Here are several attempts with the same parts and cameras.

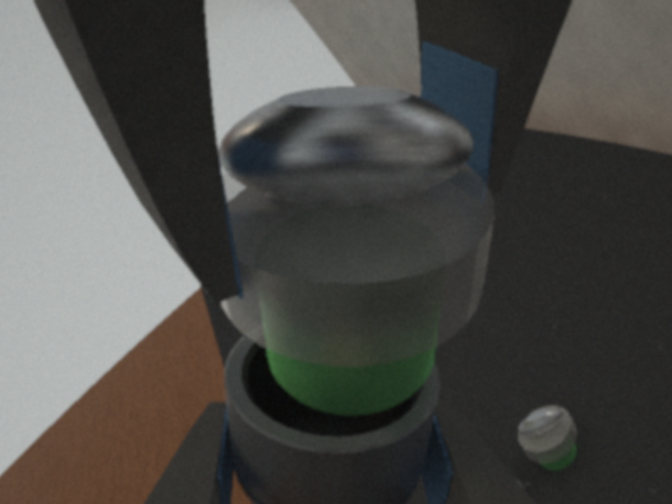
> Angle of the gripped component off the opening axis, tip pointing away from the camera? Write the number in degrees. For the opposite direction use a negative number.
6.4
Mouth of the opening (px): (332, 369)
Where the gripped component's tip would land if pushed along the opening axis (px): (350, 361)
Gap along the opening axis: 1.9 mm

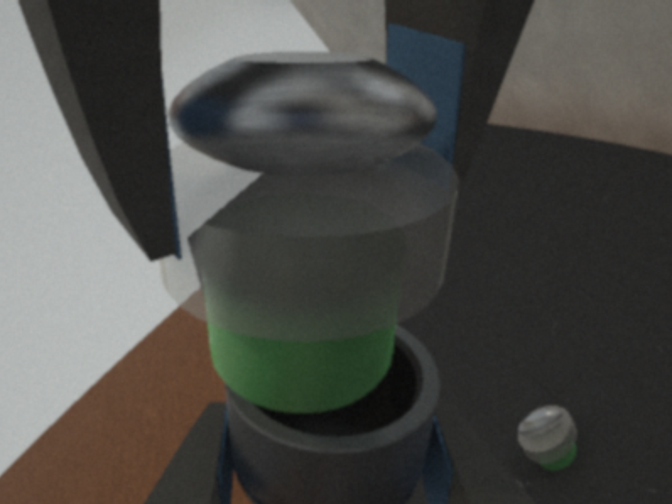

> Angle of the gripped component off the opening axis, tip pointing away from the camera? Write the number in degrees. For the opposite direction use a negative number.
0.0
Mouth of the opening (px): (332, 369)
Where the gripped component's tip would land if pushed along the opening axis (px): (301, 383)
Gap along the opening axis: 6.8 mm

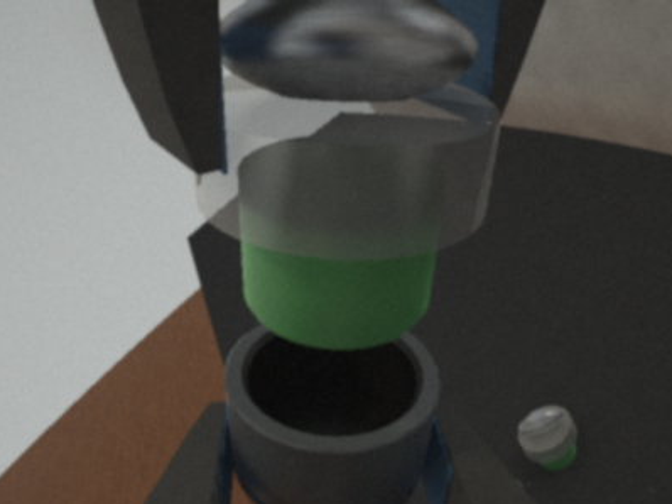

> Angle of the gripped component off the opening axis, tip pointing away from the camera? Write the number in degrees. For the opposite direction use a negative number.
0.0
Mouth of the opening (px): (332, 369)
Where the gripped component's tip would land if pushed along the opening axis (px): (332, 369)
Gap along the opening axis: 15.4 mm

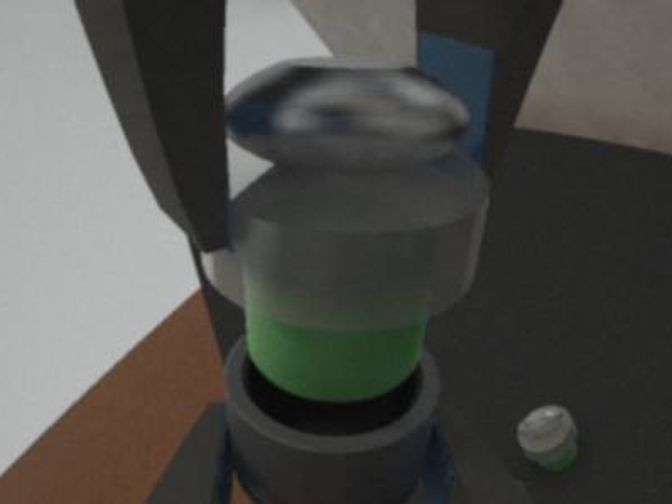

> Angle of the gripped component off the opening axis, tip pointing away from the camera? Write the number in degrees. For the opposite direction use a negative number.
-0.1
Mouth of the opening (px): (332, 369)
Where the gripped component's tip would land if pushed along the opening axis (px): (332, 369)
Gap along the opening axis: 5.3 mm

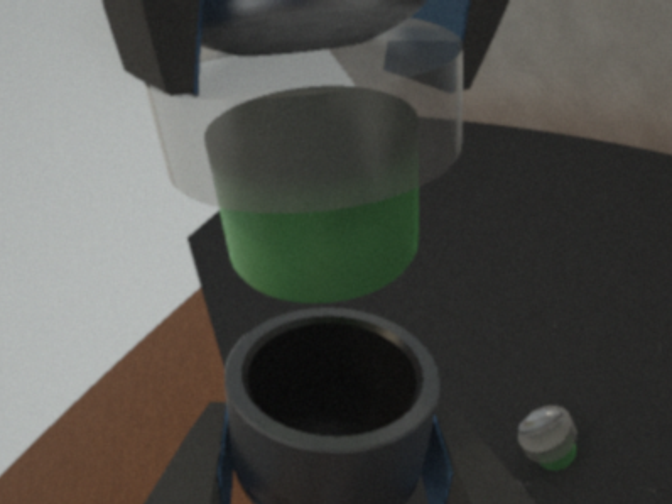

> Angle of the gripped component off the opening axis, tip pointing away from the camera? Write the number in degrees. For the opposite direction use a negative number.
4.5
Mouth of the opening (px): (332, 369)
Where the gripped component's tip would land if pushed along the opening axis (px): (320, 358)
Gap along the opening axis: 22.1 mm

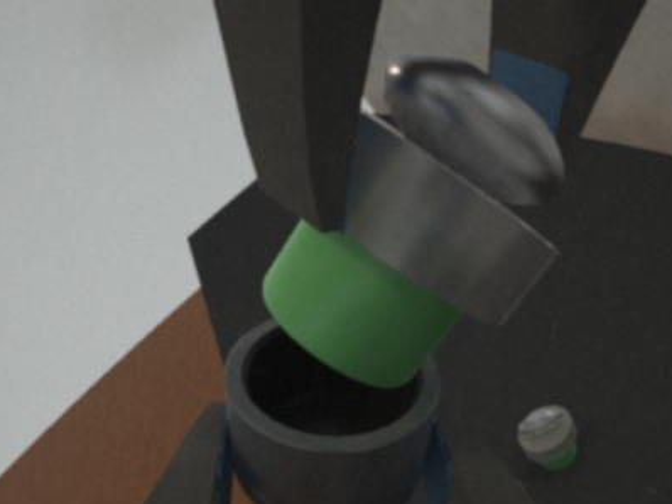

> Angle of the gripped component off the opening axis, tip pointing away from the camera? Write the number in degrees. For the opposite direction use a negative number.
-14.2
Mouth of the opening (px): (332, 369)
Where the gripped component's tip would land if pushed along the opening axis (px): (333, 370)
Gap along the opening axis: 8.5 mm

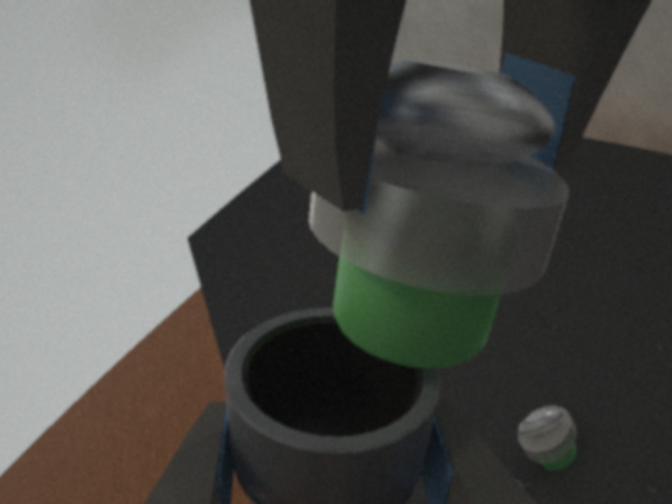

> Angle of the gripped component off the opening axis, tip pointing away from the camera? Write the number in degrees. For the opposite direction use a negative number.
-3.7
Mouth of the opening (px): (332, 369)
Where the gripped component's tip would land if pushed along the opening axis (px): (407, 336)
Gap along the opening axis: 3.4 mm

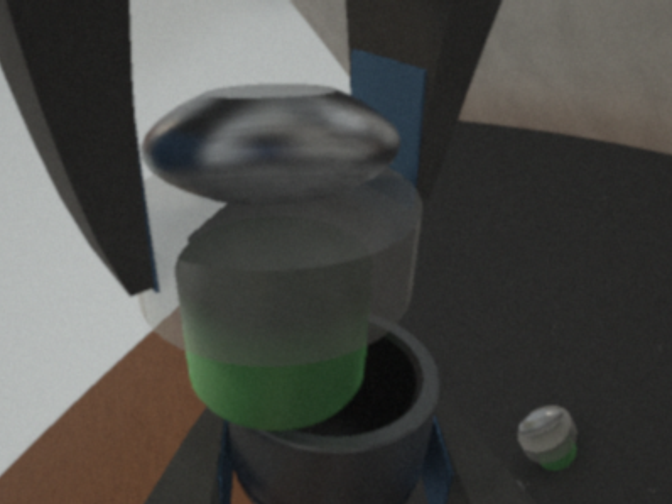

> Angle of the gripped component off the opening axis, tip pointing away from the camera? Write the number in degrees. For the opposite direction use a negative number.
0.0
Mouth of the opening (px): (332, 369)
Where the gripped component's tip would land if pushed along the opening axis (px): (276, 380)
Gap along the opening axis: 2.2 mm
